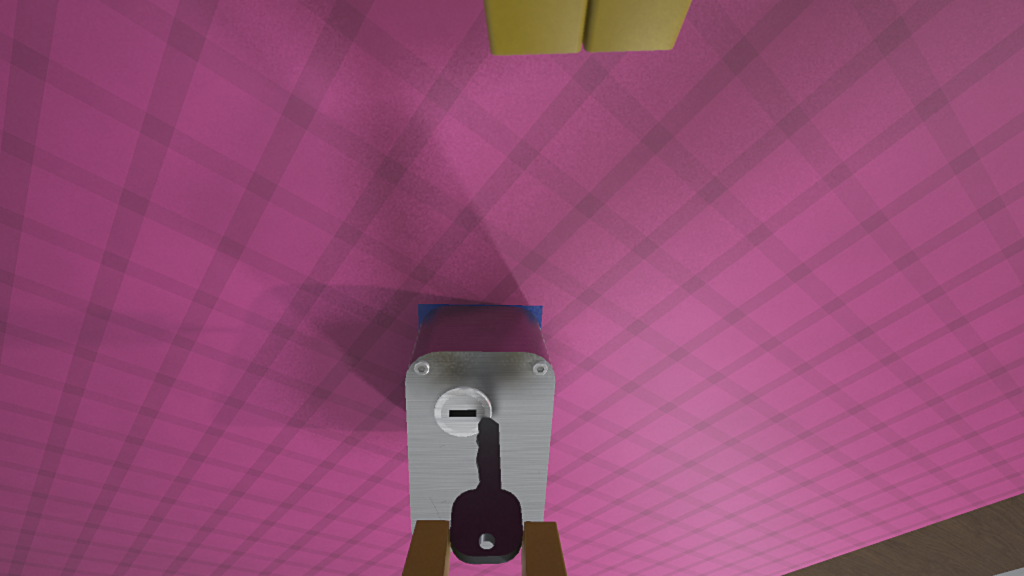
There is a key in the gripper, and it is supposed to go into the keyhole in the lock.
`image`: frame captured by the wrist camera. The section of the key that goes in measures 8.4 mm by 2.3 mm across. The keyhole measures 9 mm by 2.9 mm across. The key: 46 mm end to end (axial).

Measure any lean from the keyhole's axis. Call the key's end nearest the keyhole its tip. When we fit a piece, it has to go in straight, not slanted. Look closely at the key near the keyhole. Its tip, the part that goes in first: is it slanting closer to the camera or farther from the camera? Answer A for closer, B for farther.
A
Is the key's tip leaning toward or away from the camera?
It's leaning toward the camera.
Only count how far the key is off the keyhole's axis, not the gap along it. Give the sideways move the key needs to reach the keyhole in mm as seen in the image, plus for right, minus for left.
-8 mm
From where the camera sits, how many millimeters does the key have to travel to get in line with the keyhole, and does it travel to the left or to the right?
8 mm, to the left
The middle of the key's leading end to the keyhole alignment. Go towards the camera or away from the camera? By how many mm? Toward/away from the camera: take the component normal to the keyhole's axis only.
Towards, 2 mm
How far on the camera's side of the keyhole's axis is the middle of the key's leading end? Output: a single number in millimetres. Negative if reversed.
-2
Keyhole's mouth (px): (462, 413)
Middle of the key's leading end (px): (485, 419)
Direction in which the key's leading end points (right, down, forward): [-0.06, -0.49, 0.87]
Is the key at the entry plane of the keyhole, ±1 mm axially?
Yes
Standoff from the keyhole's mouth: 0 mm
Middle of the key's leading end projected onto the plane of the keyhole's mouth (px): (485, 419)
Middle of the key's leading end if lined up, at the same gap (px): (462, 413)
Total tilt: 10°
